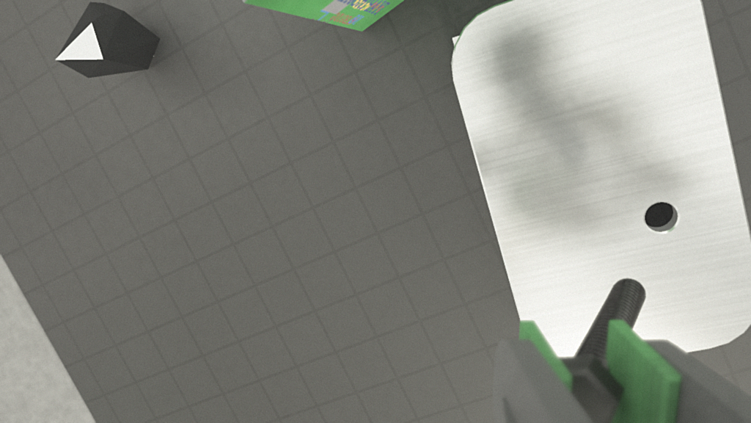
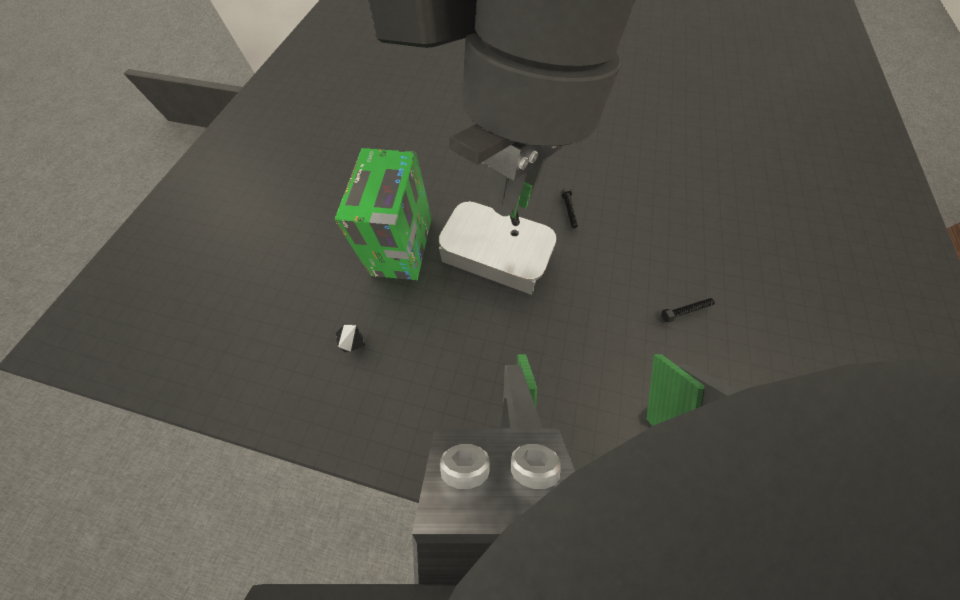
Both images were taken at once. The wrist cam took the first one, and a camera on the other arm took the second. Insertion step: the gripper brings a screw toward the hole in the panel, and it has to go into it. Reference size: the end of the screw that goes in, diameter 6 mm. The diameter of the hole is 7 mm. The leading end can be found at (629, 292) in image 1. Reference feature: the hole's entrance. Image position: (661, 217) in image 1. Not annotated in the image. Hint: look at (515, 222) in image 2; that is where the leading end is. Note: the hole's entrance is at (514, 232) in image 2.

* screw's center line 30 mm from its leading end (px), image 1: (594, 364)
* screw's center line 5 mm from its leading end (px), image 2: (515, 219)
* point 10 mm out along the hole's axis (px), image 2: (515, 225)
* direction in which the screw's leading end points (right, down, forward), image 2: [0.20, 0.18, 0.96]
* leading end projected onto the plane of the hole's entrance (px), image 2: (513, 246)
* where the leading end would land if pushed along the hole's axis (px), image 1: (605, 245)
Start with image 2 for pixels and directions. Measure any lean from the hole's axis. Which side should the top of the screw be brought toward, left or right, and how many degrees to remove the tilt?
Right, 8.1°
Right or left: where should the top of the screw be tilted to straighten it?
right
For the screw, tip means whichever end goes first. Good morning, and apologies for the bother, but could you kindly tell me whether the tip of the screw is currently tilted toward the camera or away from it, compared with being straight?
Away
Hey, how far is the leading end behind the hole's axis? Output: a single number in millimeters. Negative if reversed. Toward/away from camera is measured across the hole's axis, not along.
-14
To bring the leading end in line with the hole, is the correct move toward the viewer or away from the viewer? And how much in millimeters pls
away, 14 mm
